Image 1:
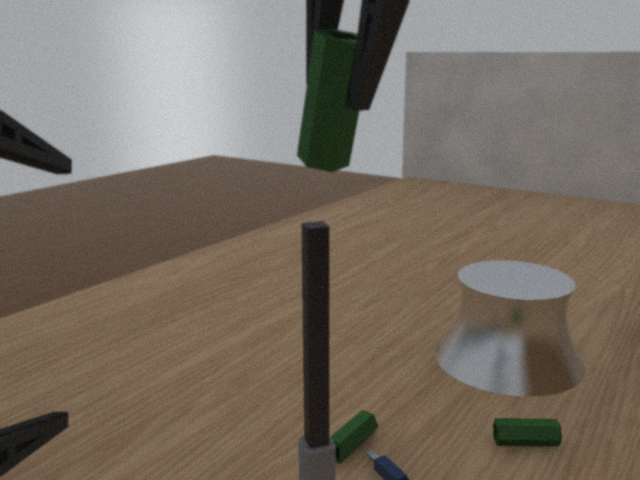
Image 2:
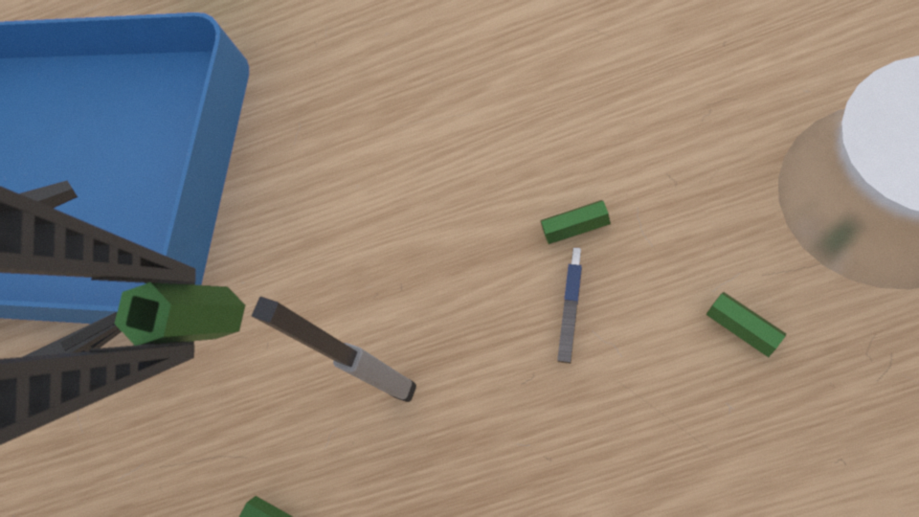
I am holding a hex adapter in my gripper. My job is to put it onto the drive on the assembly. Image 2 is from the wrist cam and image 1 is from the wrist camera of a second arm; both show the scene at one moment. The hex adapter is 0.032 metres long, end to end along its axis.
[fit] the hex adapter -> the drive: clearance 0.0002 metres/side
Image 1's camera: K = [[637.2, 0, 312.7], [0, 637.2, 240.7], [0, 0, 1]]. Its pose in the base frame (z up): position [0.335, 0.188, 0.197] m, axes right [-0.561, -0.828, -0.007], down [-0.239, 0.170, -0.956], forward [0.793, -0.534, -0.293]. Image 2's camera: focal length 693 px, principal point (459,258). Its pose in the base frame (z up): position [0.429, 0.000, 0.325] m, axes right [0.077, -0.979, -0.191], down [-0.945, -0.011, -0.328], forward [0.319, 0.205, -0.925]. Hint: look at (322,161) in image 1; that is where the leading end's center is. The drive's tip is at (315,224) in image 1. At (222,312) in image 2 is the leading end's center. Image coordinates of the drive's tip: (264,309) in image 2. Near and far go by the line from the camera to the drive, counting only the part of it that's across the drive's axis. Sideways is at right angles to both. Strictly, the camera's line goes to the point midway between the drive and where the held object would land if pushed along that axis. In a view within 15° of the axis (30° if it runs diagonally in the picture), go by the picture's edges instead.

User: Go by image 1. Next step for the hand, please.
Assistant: Swing the hex adapter's back end 9 deg left and 12 deg away from the camera, pivoting on its leading end. Roll it 4 deg clockwise, as seen from its back end. Move the hex adapter 2 mm left and 6 mm away from the camera. Then slide it straight on.
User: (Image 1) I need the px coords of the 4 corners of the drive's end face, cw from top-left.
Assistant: (300,222), (322,220), (330,226), (307,228)
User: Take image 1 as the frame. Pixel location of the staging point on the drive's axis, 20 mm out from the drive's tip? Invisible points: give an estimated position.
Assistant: (314,151)
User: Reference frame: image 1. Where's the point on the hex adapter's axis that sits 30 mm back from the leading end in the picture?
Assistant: (342,43)
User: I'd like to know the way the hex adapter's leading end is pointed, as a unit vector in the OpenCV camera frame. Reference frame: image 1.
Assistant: [-0.15, 0.86, 0.49]
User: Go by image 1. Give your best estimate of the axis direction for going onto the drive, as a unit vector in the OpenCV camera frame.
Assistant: [0.01, 0.96, 0.29]
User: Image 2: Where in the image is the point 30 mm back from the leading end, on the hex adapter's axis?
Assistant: (147,314)
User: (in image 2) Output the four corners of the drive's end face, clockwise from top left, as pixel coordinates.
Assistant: (259,295), (278,301), (269,322), (250,316)
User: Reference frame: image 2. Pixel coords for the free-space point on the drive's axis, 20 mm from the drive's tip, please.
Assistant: (229,288)
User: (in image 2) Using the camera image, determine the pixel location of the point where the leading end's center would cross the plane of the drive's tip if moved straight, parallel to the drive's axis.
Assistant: (255,329)
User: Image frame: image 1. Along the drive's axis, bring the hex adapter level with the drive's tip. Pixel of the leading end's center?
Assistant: (322,230)
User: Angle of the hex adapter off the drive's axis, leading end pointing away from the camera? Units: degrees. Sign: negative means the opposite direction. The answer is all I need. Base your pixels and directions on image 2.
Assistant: 7
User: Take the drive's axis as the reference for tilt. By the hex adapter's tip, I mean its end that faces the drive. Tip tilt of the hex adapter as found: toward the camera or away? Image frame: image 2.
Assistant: As found, the tip is tilted 7° away from the camera.
